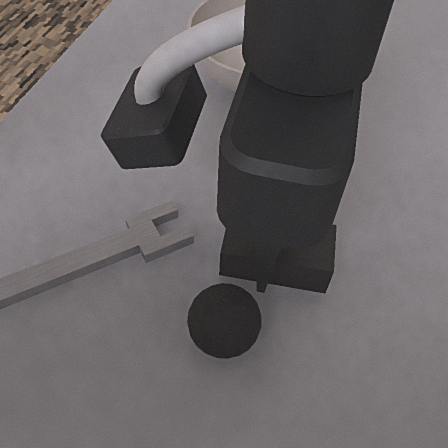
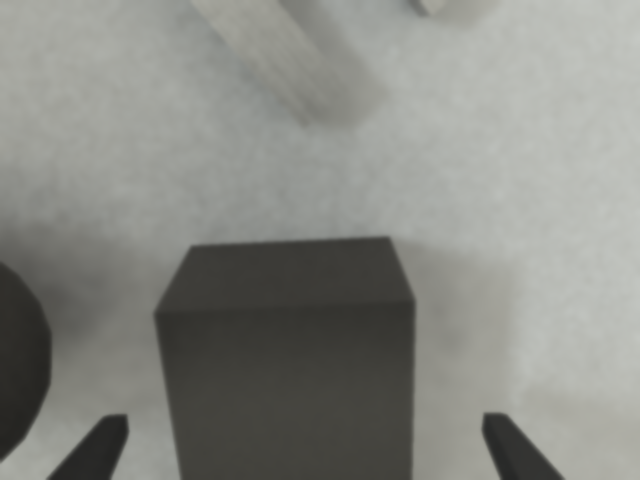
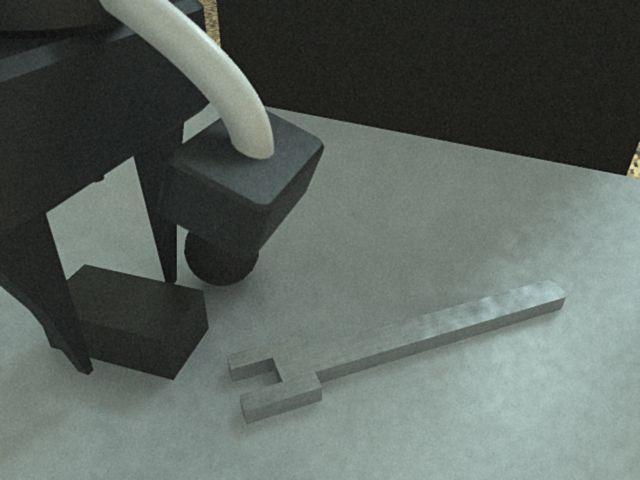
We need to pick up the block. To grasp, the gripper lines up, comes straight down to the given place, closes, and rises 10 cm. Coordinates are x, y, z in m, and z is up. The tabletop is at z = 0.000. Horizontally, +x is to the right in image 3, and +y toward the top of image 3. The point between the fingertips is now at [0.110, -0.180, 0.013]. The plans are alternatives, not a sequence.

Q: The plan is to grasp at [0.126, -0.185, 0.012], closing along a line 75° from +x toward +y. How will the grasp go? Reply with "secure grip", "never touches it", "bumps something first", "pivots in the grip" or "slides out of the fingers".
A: secure grip

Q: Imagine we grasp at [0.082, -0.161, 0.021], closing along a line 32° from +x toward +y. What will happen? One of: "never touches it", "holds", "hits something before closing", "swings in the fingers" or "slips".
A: slips

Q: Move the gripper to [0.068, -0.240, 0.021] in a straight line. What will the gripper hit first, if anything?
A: The block
